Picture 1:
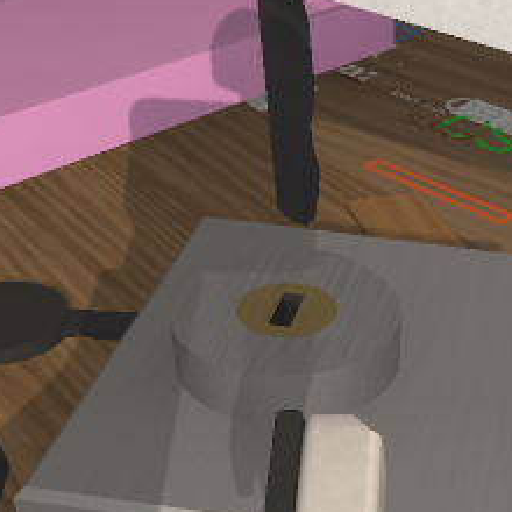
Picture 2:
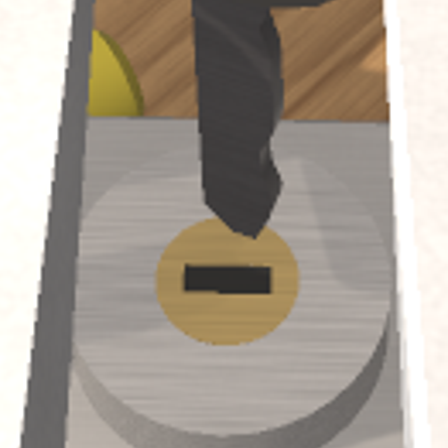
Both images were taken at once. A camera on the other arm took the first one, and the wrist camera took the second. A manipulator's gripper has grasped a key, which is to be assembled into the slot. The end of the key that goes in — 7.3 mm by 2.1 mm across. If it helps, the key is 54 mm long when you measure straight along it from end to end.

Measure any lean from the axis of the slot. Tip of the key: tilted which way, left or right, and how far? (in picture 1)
3° to the right
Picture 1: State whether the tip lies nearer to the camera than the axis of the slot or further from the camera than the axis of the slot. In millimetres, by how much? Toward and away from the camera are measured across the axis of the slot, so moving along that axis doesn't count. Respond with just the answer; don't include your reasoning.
1.5 mm further
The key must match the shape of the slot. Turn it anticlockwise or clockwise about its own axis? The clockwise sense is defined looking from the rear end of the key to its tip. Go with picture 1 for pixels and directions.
anticlockwise
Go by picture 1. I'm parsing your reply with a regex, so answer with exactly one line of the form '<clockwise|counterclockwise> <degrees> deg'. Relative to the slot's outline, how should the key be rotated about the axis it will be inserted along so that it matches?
counterclockwise 20 deg
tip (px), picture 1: (303, 220)
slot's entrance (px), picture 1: (286, 309)
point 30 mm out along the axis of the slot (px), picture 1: (278, 93)
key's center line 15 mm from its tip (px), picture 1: (293, 109)
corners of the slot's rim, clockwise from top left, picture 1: (284, 292), (305, 294), (289, 327), (267, 324)
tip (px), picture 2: (248, 225)
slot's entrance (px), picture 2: (227, 279)
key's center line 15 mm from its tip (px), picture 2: (244, 117)
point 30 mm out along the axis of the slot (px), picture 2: (219, 84)
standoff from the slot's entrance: 12.3 mm
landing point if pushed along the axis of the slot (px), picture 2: (250, 299)
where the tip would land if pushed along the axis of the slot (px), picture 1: (305, 302)
